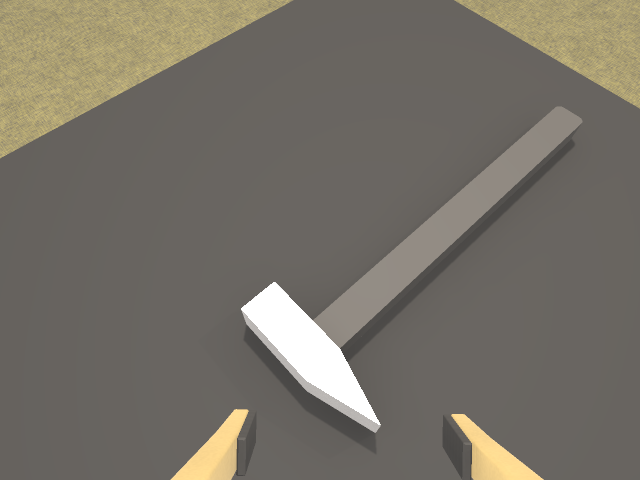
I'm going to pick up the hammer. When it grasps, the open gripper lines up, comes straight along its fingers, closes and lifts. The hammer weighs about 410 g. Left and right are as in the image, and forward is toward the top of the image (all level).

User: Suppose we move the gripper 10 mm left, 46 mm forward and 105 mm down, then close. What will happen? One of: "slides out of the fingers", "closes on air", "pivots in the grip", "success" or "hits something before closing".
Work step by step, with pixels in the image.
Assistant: Open fingertips: [264, 368] and [368, 371]
Their height above the table: 12 mm
Way in: clear.
The fingers overlap it by 17 mm from their tips.
Width at the pads: 39 mm
Once gripped, the pads press on it about 10° from head-on.
Weight: about 410 g
Center of mass: [330, 327]
The pads can hold that.
Answer: success

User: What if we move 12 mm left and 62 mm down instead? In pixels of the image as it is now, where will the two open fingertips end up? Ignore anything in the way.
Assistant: [242, 450] and [378, 453]

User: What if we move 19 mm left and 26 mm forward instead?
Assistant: [205, 343] and [376, 347]
